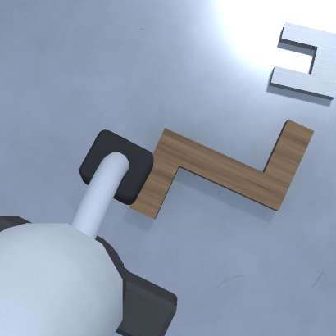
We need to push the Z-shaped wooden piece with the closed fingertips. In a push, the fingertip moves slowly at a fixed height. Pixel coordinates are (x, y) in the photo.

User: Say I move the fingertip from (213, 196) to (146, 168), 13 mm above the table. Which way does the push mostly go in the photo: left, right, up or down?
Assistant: left

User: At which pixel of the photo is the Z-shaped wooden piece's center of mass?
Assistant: (220, 169)

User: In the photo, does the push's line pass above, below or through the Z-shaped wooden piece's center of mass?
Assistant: Below it

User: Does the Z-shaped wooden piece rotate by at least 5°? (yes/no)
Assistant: yes
